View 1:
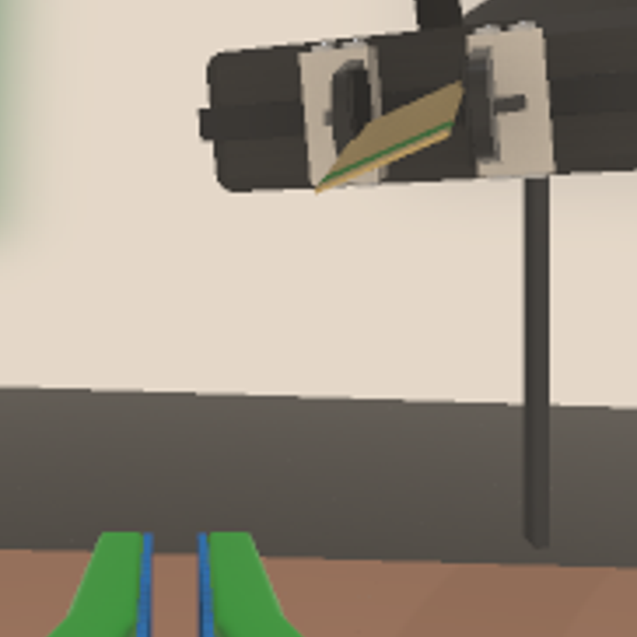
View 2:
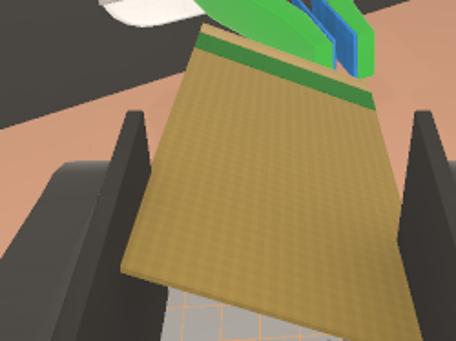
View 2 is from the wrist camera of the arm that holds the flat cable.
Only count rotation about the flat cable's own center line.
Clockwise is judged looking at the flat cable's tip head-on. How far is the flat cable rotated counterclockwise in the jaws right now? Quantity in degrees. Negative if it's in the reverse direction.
21

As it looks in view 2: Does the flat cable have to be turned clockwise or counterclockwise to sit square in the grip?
counterclockwise

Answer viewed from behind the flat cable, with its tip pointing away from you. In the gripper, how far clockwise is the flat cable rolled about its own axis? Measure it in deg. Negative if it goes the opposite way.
21

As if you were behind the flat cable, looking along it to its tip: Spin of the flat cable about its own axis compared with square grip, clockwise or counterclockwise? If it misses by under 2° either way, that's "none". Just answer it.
clockwise
